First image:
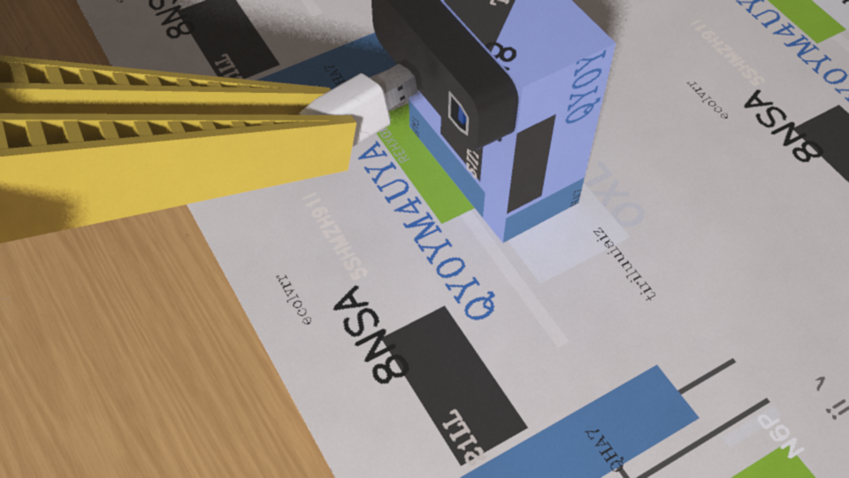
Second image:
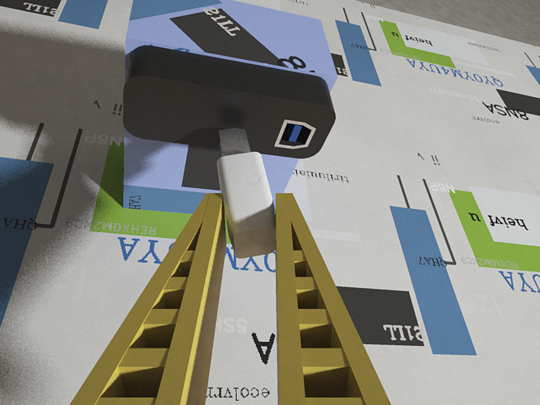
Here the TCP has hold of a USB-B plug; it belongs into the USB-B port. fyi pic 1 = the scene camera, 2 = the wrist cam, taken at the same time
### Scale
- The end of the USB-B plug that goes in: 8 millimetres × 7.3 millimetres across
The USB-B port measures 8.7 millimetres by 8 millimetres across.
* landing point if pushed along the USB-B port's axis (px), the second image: (232, 127)
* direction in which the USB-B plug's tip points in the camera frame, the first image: [0.78, -0.52, 0.35]
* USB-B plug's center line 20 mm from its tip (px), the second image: (244, 194)
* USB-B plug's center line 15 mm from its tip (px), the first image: (368, 103)
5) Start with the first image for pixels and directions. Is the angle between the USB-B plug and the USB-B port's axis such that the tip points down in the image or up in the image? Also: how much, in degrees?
6° up
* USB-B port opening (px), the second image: (295, 135)
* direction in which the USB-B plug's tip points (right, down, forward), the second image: [-0.20, -0.80, 0.56]
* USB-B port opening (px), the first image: (458, 115)
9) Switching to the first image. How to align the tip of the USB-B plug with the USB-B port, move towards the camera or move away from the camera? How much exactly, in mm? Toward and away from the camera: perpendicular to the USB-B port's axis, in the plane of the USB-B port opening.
11.9 mm towards
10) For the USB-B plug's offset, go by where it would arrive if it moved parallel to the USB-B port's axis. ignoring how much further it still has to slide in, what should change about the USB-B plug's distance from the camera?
make it closer
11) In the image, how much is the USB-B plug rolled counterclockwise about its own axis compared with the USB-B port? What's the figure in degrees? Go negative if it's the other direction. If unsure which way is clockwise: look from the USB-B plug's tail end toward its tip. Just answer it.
15
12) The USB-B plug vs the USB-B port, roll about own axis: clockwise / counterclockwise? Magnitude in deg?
15° counterclockwise
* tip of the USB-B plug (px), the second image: (232, 138)
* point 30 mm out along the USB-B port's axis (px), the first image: (365, 159)
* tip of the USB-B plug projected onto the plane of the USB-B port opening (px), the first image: (422, 73)
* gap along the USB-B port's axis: 4.5 mm
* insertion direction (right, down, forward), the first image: [0.85, -0.44, 0.30]
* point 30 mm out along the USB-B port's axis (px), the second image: (310, 218)
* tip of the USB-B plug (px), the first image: (409, 79)
